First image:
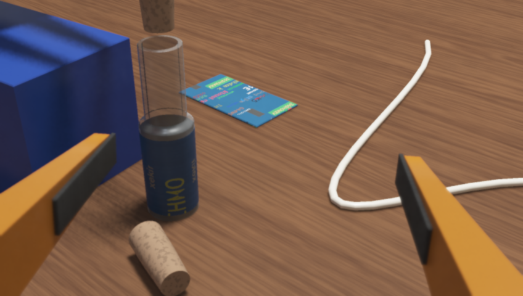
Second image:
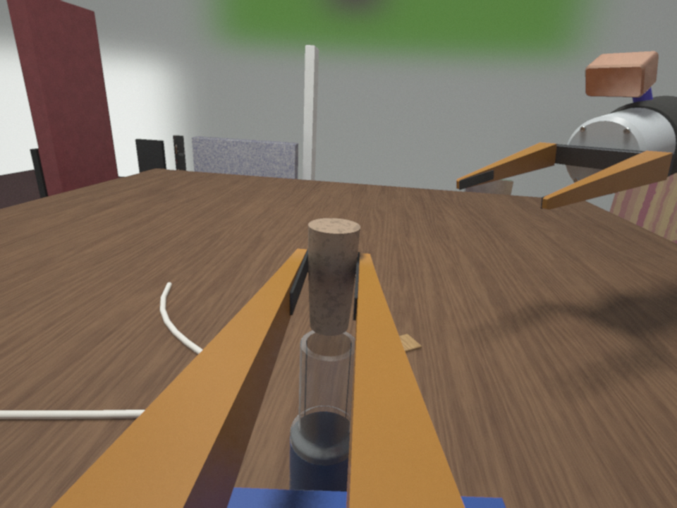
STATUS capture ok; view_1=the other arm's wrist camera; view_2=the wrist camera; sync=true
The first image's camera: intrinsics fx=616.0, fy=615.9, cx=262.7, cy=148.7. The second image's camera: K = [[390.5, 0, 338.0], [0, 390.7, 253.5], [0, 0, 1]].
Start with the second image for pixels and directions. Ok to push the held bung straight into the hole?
Yes. It's lined up and straight, so slide it straight in.
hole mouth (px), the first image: [159, 43]
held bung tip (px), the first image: [159, 28]
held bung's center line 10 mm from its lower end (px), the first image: [157, 8]
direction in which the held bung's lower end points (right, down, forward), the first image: [-0.01, 0.85, 0.52]
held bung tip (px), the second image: [329, 325]
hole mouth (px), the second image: [329, 342]
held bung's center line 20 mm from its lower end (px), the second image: [331, 279]
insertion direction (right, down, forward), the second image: [-0.05, 0.93, 0.36]
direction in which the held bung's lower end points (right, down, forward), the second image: [-0.05, 0.93, 0.36]
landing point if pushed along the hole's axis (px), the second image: [328, 342]
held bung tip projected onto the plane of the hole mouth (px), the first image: [160, 42]
